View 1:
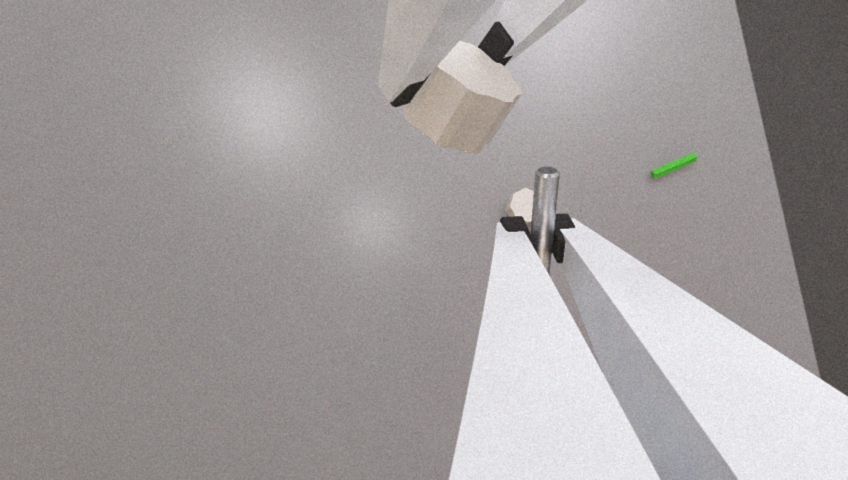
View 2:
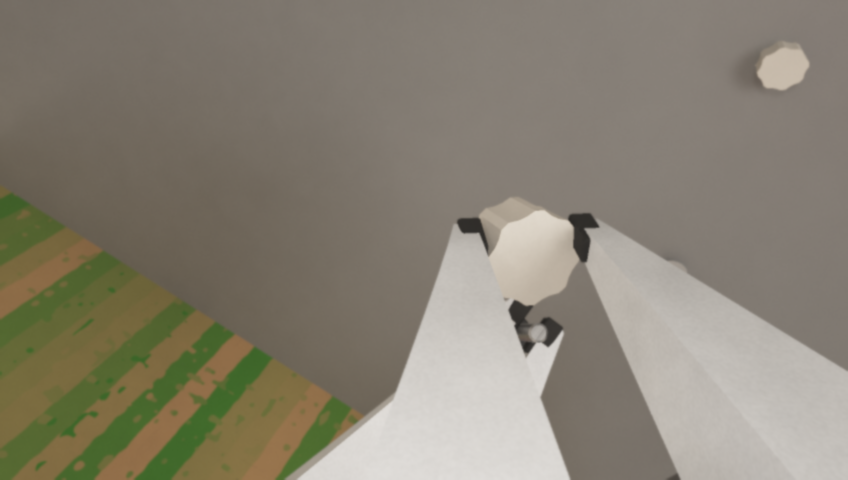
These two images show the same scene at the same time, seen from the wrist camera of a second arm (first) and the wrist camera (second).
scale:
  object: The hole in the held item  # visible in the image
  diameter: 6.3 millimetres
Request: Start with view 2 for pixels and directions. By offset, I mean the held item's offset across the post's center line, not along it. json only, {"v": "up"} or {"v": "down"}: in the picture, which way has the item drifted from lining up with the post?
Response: {"v": "up"}
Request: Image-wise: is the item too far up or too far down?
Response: Too far up
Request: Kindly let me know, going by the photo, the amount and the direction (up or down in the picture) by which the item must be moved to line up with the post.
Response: Down, 27.1 mm
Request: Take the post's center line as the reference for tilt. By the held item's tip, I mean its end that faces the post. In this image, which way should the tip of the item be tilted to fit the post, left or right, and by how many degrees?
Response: Right, 14 degrees
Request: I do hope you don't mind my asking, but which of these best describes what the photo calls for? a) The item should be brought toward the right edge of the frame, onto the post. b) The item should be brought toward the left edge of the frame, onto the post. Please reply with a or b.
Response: a
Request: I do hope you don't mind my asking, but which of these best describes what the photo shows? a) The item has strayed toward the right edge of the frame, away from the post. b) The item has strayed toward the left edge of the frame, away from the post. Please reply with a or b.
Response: b
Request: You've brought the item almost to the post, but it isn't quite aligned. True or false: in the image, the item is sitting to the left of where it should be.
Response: True
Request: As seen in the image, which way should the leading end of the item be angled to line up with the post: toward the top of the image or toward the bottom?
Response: bottom
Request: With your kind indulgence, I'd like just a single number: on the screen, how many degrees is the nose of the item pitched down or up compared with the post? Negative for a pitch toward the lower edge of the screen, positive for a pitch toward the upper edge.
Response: +26°
